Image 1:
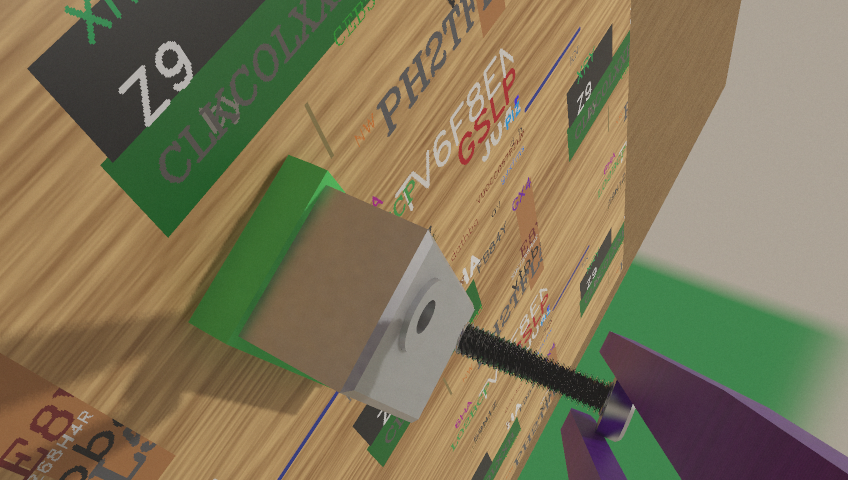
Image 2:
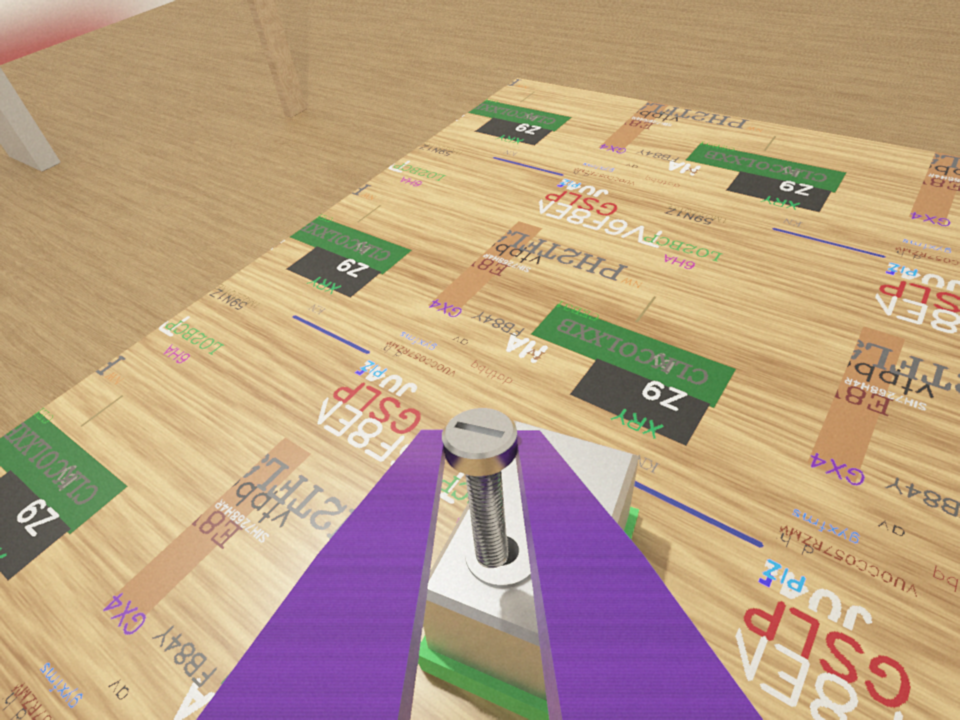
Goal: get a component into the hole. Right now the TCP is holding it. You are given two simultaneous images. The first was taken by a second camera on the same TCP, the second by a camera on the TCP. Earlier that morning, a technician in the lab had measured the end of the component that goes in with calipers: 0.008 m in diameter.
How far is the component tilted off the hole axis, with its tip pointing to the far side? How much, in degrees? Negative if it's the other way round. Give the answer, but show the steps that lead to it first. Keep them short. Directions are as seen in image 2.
Tip at (491, 555)
30 mm back along its center line: (482, 463)
If it were straight, that would be at (486, 473)
The difference has a component of 9.9 px to the far side
At about 3.73 px/mm, that's 9.9 / 3.73 = 2.7 mm
Its tail end leans asin(2.7 / 30) = 5° that way, so its tip points to the near side
=> -5
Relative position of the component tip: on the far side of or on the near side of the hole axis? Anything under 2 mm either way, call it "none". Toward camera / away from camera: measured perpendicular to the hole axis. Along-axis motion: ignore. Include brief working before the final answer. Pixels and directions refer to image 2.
Image 2: tip at (491, 555), hole at (502, 550)
Image 1: tip at (461, 337), hole at (426, 316)
Let g be the gap along the axis, d the offset away from image 2's camera, and s the offset to the right in image 2
s ≈ -2.6 mm
In image 2 it looks -1.1 mm out along the axis: 0.54 g + 0.84 d + 0.01 s = -1.1
In image 1 it looks 9.2 mm out along the axis: 0.95 g + 0.28 d + 0.1 s = 9.2
Solving: g = 12.8 mm, d = -9.5 mm
=> Near side
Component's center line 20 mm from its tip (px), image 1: (544, 372)
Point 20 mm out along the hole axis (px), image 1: (498, 352)
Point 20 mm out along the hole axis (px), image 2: (499, 503)
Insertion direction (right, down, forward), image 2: [0.05, 0.77, 0.64]
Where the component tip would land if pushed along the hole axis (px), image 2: (493, 583)
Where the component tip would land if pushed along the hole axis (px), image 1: (413, 313)
